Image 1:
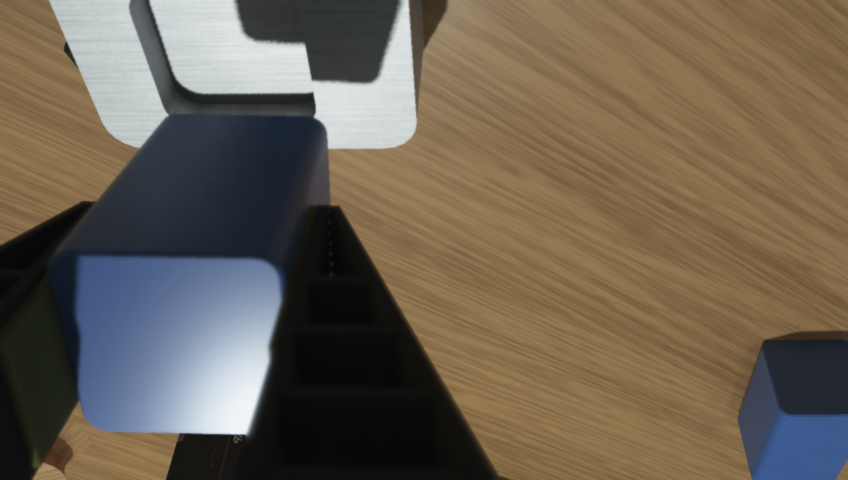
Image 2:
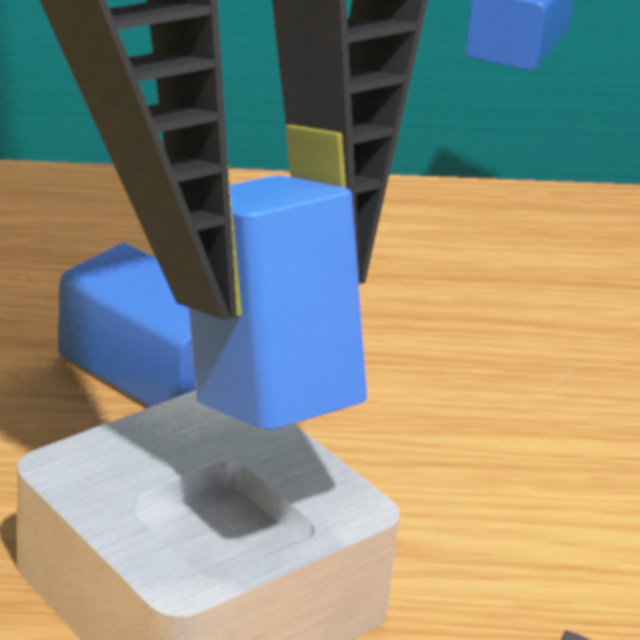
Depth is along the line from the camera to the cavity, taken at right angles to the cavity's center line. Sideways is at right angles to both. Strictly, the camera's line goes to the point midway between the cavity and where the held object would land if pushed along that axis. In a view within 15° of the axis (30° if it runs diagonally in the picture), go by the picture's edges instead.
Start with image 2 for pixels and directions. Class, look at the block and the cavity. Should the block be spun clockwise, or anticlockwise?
anticlockwise
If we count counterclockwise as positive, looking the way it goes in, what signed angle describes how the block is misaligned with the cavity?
-3°
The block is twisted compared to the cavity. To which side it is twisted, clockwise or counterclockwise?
Clockwise
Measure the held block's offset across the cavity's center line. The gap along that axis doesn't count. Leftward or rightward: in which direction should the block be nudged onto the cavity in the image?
Leftward
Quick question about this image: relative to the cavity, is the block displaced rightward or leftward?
It's displaced rightward.
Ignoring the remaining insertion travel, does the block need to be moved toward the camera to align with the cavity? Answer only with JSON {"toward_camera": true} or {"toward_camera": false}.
{"toward_camera": true}
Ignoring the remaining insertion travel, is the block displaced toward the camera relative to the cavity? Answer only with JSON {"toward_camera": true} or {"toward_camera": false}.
{"toward_camera": false}
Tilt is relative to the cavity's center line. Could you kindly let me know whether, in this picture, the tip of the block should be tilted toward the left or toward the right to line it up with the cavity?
The tip should be tilted toward the left.
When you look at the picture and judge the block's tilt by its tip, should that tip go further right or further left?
The tip should go further left.
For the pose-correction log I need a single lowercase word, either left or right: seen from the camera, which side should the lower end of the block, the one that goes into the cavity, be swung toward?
left
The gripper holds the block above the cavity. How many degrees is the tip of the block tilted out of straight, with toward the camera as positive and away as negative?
+16°
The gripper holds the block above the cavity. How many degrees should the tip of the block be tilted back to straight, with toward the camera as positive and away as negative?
-16°
